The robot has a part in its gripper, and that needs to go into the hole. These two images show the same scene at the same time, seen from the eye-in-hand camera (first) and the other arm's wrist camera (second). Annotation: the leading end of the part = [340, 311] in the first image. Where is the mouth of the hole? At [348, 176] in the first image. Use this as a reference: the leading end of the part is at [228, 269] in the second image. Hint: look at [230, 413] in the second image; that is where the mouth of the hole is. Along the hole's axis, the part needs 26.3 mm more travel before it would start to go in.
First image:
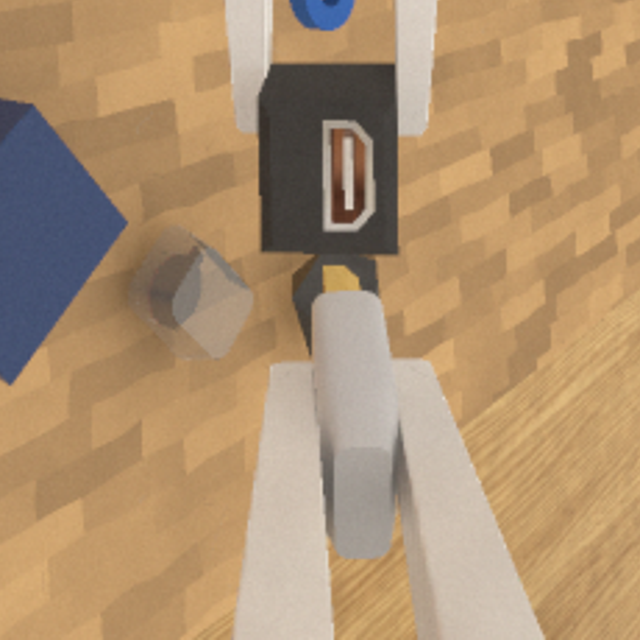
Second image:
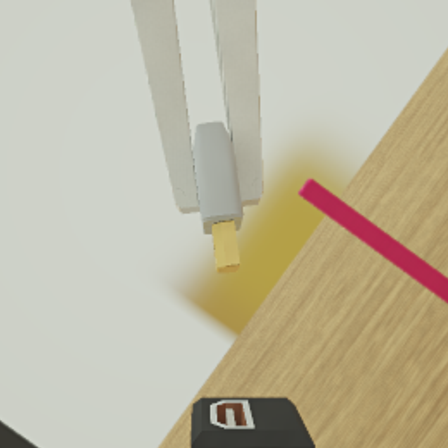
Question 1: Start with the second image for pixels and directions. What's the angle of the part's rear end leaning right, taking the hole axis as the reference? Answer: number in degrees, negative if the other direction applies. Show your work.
Tip at [228, 269]
20 mm back along its center line: [215, 175]
If it were straight, that would be at [226, 171]
The difference has a component of 11.4 px left
At about 4.8 px/mm, that's 11.4 / 4.8 = 2.4 mm
Its rear end leans asin(2.4 / 20) = 7° that way, so its tip points right
So: -7
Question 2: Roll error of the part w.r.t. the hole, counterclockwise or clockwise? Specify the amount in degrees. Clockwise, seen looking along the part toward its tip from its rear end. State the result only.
1° clockwise
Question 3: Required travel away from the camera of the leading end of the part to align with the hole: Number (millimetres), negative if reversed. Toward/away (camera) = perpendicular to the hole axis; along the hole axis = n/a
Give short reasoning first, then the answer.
The second image: tip at [228, 269], hole at [230, 413]
The first image: tip at [340, 311], hole at [348, 176]
Let g be the gap along the axis, d the offset away from the second image's camera, and s the offset to the right in the second image
s ≈ -0.1 mm
In the second image it looks 27.5 mm out along the axis: 0.96 g + 0.29 d = 27.5
In the first image it looks 16.7 mm out along the axis: 0.35 g + 0.93 d + 0.06 s = 16.7
Solving: g = 26.2 mm, d = 8.1 mm
So: -8.1
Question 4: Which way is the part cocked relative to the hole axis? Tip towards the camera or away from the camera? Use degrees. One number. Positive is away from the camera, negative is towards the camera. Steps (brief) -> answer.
If it were straight, the part would be seen about 85° from end-on
It's seen about 95° from end-on
Its rear end leans 95 - 85 = 10° away from the camera, so its tip points towards the camera
So: -10
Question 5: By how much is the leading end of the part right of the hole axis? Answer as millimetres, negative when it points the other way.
-0.1
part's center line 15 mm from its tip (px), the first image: [350, 397]
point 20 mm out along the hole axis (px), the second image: [229, 306]
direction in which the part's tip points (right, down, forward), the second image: [0.12, 0.96, -0.24]
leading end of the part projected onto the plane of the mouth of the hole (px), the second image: [229, 401]
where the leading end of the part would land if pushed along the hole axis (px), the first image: [347, 227]
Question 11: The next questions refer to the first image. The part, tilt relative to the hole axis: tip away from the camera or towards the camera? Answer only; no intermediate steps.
towards
